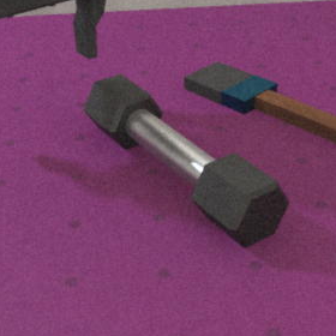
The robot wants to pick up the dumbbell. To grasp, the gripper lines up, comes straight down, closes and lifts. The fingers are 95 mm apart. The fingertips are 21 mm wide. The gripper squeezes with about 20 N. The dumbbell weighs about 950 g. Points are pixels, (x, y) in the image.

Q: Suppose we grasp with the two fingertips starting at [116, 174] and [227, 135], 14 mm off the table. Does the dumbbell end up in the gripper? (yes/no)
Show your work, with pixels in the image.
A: Way in: clear.
The fingers overlap it by 19 mm from their tips.
Width at the pads: 24 mm
Once gripped, the pads press on it head-on.
Weight: about 950 g
Center of mass: [175, 151], 7 mm horizontally from the middle of where it's gripped
The pads can hold that.
Answer: yes
